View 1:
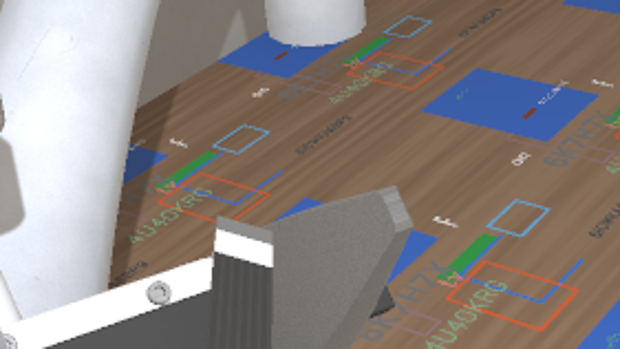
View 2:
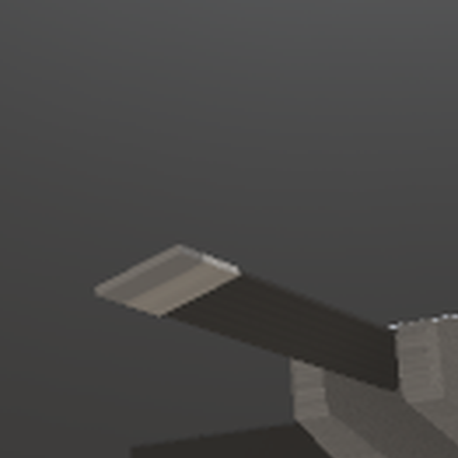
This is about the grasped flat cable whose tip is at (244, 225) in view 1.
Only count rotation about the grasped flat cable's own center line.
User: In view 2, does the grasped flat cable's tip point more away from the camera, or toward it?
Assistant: toward
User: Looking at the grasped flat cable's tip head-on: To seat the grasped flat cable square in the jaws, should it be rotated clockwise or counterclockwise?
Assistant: clockwise
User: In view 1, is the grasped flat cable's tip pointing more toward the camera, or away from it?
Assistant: away
